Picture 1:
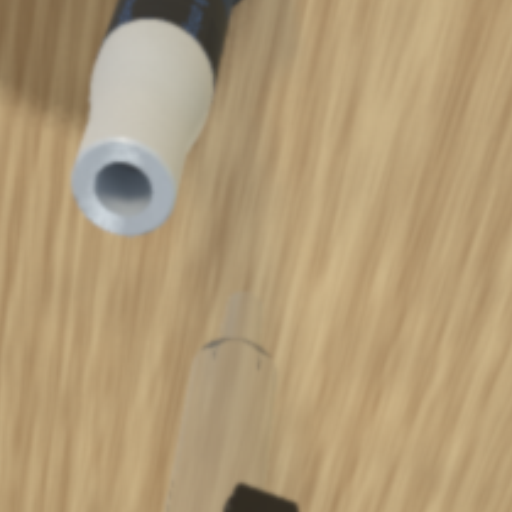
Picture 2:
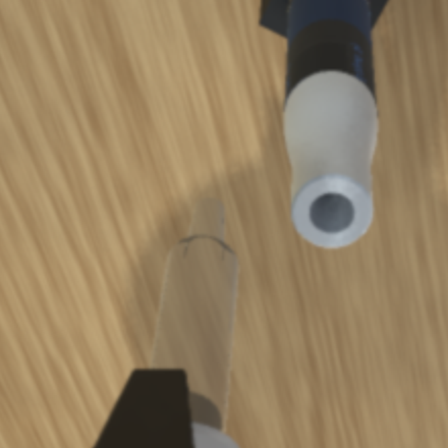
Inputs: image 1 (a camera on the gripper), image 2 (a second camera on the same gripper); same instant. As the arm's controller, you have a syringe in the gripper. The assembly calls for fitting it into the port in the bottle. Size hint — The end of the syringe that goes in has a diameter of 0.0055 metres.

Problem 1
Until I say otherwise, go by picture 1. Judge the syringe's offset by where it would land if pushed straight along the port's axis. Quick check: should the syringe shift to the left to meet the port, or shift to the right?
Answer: It should shift to the left.
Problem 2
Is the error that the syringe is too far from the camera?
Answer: Yes
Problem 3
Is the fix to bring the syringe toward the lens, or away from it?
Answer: Toward the lens, 7.2 mm.
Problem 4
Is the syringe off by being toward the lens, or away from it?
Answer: Away from the lens, 7.2 mm.
